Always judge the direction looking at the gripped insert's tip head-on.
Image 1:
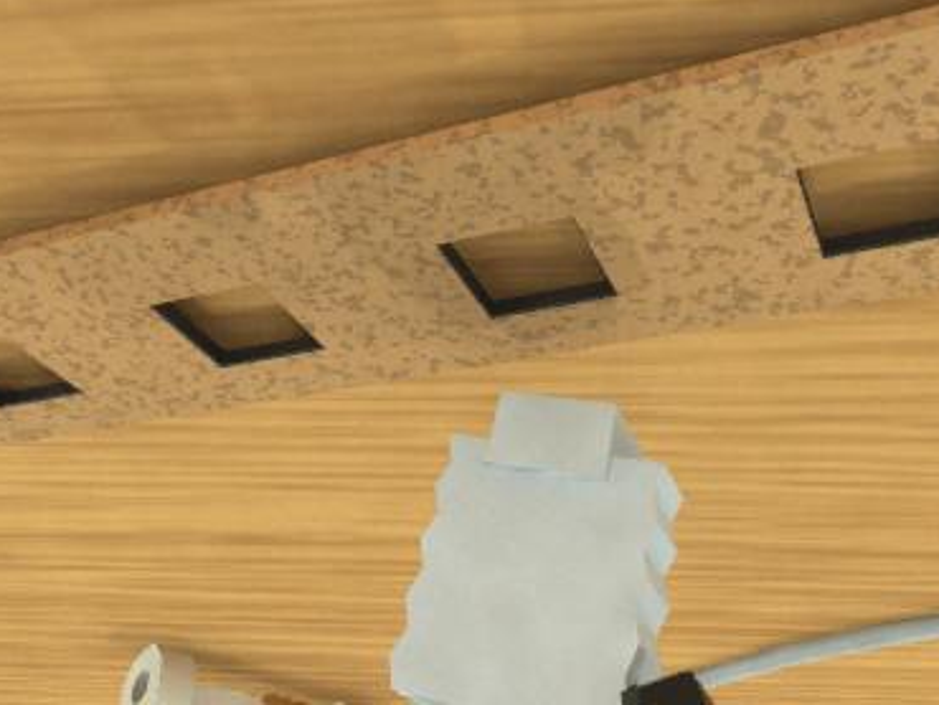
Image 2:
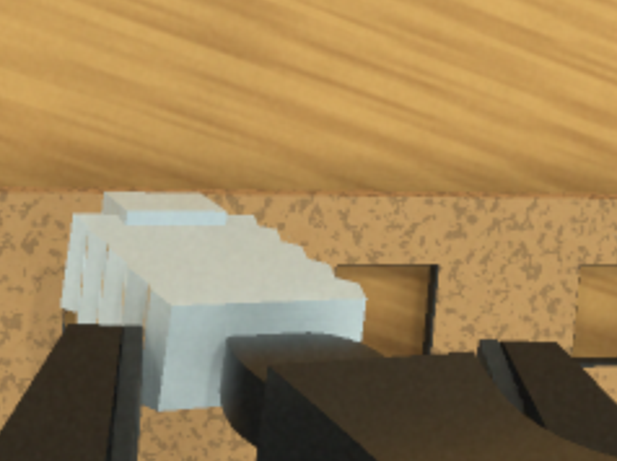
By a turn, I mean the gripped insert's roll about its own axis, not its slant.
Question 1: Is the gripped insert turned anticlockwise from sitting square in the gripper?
Yes

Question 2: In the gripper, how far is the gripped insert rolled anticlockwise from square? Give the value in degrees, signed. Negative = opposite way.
7
